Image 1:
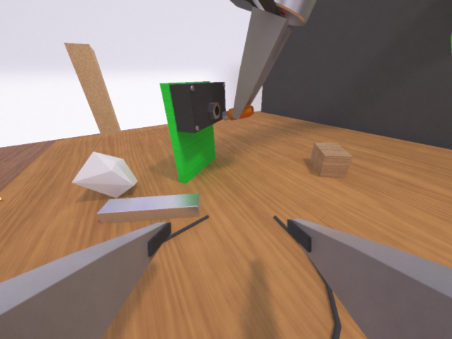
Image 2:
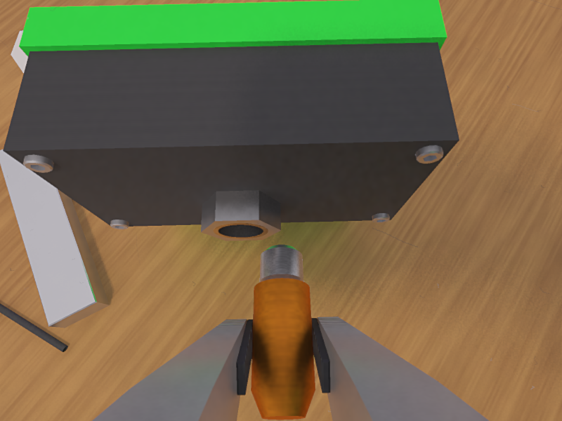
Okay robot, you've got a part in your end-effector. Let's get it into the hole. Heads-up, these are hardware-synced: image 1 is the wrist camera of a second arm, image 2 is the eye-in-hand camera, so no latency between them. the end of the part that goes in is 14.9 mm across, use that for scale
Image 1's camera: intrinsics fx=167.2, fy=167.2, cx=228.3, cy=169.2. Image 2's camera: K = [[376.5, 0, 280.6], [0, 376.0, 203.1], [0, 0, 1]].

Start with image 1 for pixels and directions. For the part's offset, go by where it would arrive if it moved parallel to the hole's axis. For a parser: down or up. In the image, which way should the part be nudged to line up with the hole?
up
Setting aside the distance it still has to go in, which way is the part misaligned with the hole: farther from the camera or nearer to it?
Farther
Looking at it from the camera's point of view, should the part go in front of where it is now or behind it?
front
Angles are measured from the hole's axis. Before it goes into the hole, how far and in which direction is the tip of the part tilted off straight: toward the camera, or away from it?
3° away from the camera
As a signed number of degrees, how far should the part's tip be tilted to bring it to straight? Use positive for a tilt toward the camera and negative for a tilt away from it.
+3°
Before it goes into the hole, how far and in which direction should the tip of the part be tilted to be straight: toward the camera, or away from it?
3° toward the camera
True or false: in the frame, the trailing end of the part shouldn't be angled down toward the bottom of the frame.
False
